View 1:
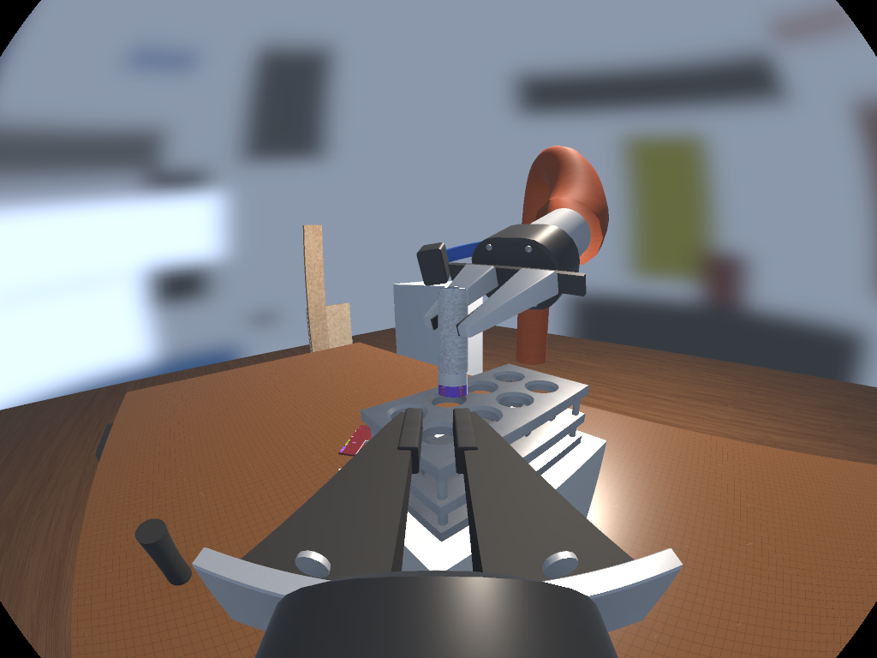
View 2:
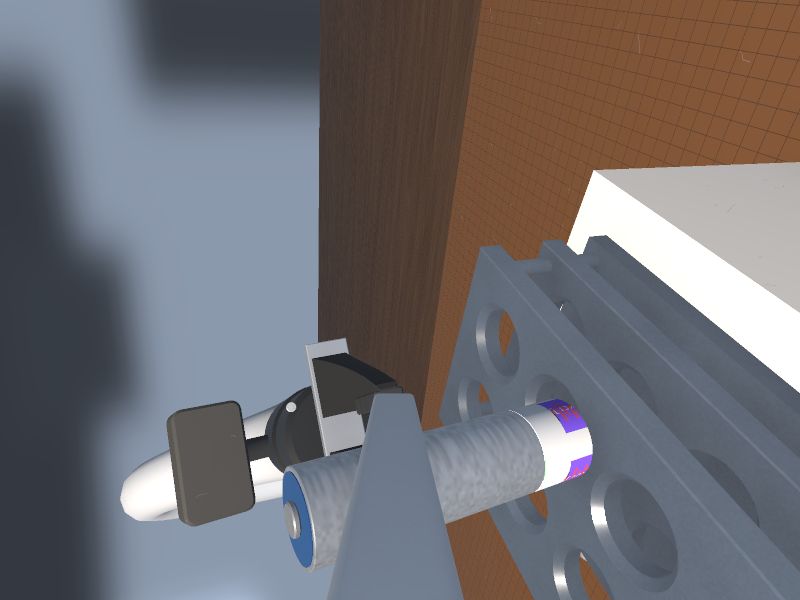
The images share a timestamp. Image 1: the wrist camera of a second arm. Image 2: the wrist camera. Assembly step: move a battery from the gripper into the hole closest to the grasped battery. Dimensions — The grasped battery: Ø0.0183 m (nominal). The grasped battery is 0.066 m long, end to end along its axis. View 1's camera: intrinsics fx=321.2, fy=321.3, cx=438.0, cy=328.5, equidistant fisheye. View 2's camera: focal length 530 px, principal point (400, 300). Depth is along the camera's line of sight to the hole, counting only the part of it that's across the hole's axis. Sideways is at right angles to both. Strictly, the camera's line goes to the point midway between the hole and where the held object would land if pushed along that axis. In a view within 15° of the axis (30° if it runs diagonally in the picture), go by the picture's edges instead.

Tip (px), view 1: (452, 393)
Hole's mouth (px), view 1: (447, 399)
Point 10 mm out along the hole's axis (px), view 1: (447, 383)
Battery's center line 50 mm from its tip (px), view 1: (452, 313)
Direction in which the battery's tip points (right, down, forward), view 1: [0.00, 1.00, 0.06]
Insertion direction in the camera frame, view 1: [0.03, 0.98, 0.20]
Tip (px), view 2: (562, 437)
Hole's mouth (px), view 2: (552, 421)
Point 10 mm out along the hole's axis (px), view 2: (517, 429)
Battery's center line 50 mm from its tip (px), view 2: (372, 495)
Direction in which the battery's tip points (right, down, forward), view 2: [0.88, -0.10, 0.47]
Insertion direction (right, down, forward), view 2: [0.93, -0.12, 0.34]
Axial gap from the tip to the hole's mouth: 1.3 mm
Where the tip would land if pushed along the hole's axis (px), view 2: (567, 436)
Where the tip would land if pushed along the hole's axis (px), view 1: (452, 395)
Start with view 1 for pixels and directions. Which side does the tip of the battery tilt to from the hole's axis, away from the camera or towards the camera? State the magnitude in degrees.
Towards, 8.0°
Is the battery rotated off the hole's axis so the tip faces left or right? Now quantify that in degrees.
Left, 1.0°
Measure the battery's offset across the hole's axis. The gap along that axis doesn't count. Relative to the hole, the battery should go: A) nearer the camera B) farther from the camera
A
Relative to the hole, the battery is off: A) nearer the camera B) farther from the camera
B
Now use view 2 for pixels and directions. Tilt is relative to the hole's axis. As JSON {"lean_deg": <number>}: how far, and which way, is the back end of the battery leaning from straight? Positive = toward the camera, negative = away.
{"lean_deg": 7.8}
